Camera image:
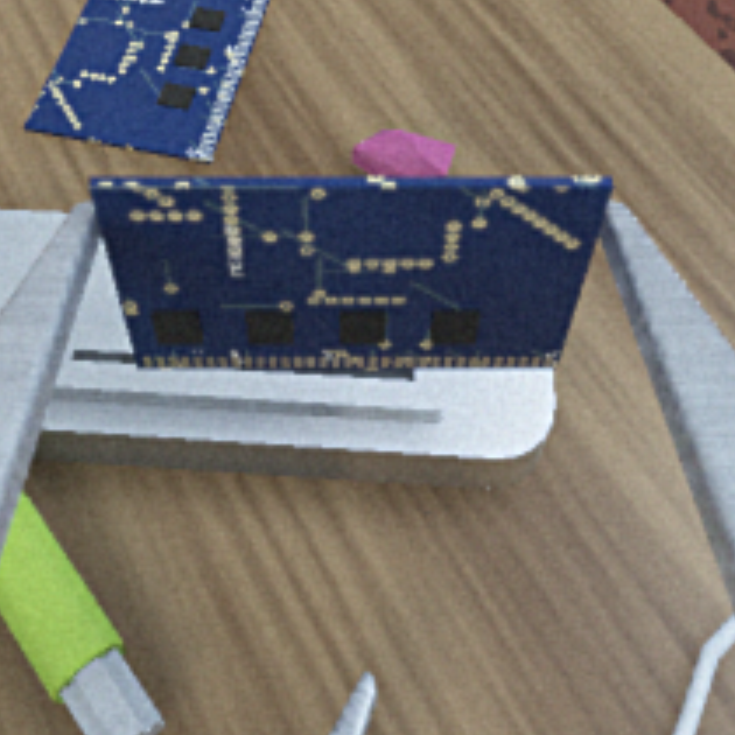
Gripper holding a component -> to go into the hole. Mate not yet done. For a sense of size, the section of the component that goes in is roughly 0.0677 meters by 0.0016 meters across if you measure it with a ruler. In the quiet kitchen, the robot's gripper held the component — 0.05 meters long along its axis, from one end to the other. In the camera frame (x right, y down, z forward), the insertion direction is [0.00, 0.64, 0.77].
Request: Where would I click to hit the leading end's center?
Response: (347, 364)
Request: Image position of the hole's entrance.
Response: (242, 364)
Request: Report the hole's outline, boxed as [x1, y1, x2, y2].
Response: [74, 349, 411, 380]
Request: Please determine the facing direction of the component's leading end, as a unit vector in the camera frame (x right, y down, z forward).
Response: [0.00, 0.66, 0.75]
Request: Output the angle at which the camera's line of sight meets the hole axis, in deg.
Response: 27
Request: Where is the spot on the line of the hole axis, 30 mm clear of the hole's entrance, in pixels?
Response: (231, 288)
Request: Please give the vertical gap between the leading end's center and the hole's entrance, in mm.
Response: 39.2
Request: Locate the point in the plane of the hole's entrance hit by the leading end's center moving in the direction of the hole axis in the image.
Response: (346, 459)
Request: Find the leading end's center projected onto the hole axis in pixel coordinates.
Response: (227, 261)
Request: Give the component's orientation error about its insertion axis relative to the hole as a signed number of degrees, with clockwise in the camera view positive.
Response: -4°
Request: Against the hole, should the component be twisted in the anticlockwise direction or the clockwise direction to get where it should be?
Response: clockwise
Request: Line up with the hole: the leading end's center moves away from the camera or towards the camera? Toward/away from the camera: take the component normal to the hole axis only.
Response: Away
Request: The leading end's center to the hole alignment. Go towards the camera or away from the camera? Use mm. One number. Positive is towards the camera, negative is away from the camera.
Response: -21.2
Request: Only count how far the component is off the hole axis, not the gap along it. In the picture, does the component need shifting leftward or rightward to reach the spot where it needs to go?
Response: It needs shifting leftward.
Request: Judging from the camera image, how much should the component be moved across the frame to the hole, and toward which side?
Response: 18.6 mm toward the left
